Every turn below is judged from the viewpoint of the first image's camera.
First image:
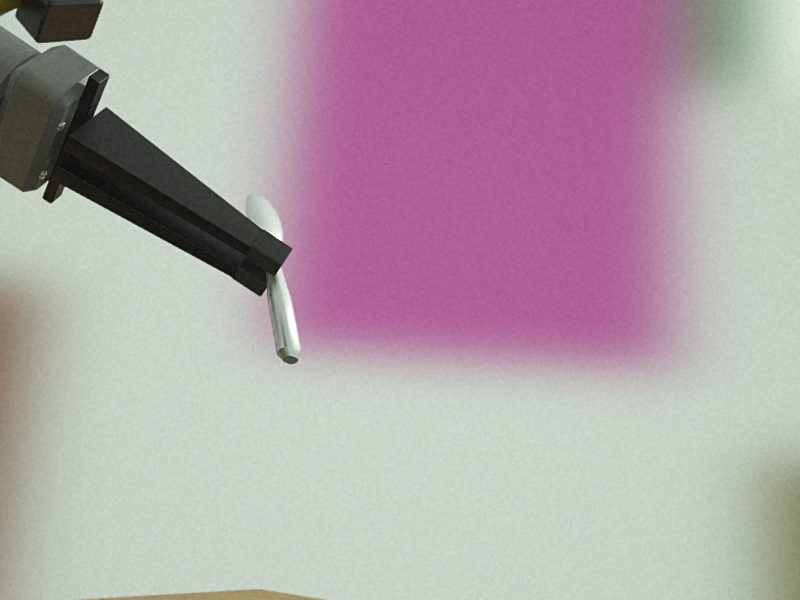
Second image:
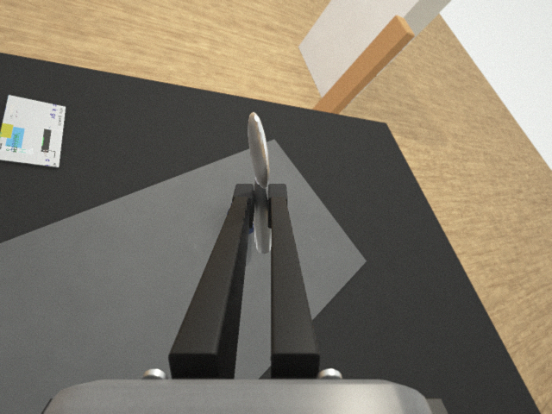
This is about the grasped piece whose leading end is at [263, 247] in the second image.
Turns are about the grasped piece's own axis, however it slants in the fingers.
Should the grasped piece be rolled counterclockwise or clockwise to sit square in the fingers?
Counterclockwise

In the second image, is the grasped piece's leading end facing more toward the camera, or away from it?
Away
